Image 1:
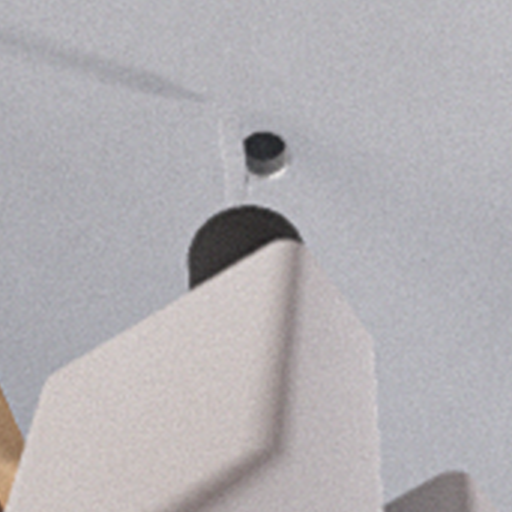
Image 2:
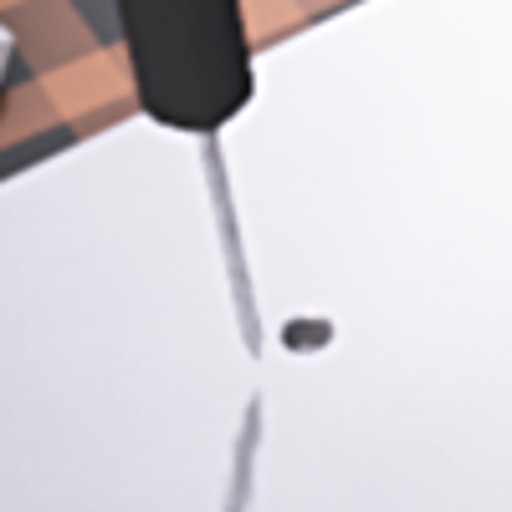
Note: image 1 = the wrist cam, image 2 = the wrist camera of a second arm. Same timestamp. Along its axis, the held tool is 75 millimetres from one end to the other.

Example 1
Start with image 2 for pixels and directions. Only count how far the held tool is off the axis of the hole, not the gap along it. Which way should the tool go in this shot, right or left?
It should go right.
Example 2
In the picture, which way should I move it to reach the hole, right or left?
right
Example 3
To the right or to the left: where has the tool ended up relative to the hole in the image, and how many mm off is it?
To the left, 4.3 mm
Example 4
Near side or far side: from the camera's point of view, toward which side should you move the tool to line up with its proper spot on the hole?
Far side
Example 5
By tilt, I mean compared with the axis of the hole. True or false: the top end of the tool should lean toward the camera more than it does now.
True
